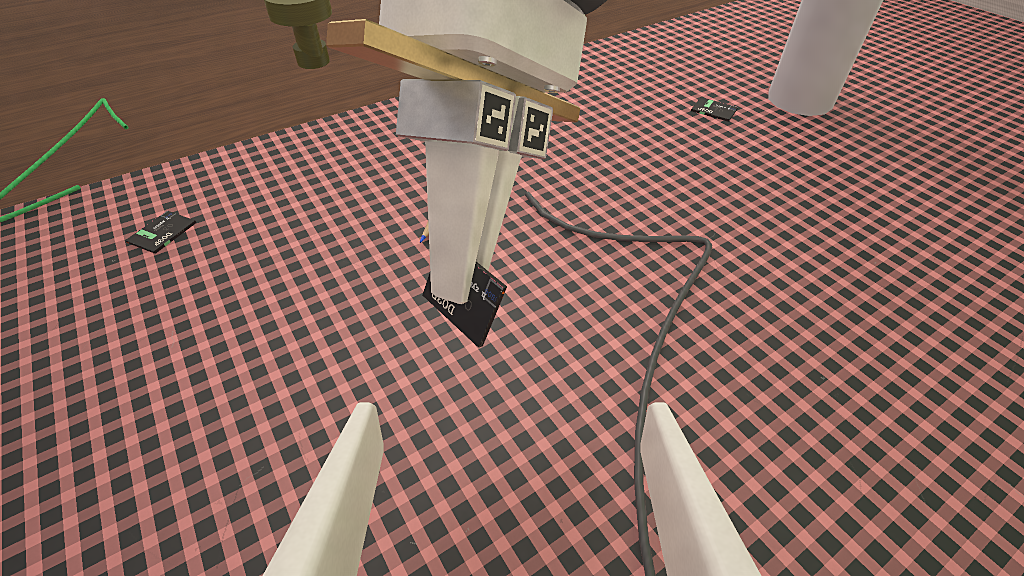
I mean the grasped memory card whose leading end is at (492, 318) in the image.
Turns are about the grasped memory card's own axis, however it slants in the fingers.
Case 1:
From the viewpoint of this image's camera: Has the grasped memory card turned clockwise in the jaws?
no

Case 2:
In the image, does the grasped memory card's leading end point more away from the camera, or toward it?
toward
